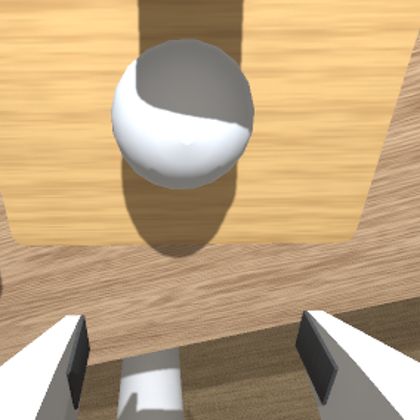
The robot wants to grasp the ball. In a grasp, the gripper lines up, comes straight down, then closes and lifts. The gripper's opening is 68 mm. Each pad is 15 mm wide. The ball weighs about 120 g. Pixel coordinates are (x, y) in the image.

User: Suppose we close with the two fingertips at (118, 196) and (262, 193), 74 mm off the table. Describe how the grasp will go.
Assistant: The fingers miss it, and close on air.
